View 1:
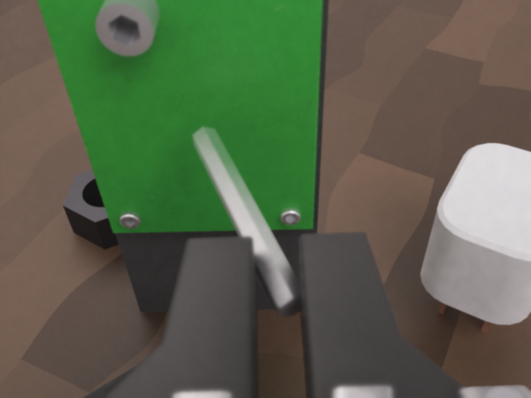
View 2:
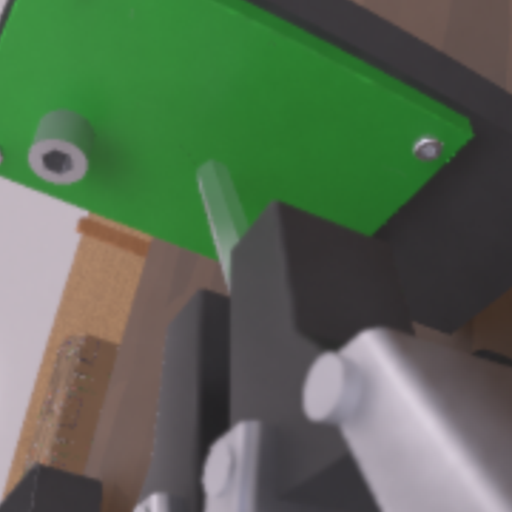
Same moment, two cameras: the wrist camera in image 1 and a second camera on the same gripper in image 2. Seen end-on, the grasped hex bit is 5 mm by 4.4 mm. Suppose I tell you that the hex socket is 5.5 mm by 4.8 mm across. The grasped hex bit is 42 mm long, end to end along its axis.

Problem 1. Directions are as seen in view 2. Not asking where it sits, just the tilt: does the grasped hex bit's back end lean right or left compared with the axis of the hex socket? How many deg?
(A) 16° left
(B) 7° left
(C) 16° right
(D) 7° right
D
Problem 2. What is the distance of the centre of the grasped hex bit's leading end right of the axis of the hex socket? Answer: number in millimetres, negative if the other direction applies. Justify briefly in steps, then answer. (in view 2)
Tip at (212, 173), hex socket at (57, 162)
Gap along the axis ≈ 0.9 mm
Pushed straight in, it lands at (212, 169)
Its miss has a component of 154.0 px right
Scale that way ≈ 6.53 px/mm
Offset = 154.0 / 6.53 = 23.6 mm
So: +23.6
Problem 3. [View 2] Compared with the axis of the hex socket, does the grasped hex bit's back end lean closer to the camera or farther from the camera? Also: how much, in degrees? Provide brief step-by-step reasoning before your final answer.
Tip at (212, 173)
20 mm back along its center line: (233, 238)
If it were straight, that would be at (204, 277)
The difference has a component of 35.2 px closer to the camera
At about 5.0 px/mm, that's 35.2 / 5.0 = 7.0 mm
Its back end leans asin(7.0 / 20) = 20° that way, so its tip points farther from the camera
So: 20° closer
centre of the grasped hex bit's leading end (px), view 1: (204, 136)
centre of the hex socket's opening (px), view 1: (124, 30)
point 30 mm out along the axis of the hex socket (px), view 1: (81, 145)
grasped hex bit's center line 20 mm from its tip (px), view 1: (240, 205)
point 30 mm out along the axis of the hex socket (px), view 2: (14, 321)
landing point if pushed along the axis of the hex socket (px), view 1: (204, 133)
